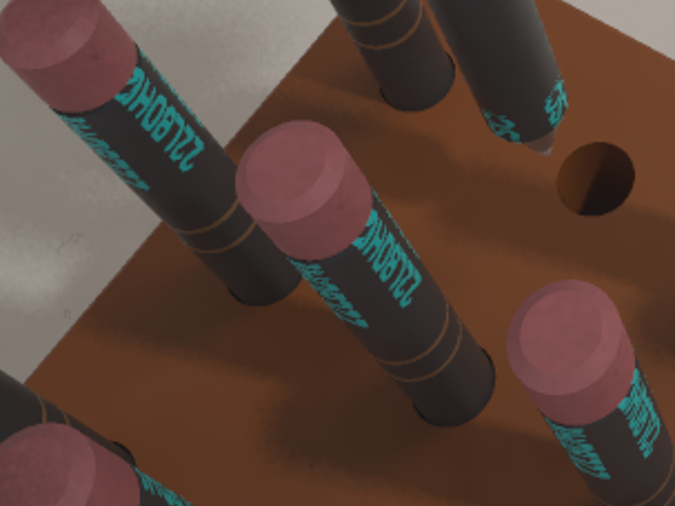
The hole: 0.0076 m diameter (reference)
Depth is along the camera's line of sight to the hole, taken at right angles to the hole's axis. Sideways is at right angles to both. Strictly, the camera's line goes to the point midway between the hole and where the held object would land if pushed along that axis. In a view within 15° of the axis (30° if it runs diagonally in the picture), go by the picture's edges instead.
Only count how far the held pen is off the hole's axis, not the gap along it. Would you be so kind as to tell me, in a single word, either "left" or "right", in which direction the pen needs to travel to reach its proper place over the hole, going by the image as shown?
right

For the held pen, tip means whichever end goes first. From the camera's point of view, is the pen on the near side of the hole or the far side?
The near side.

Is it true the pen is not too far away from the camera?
Yes

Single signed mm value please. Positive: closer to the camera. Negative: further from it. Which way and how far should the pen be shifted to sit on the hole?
-2.3
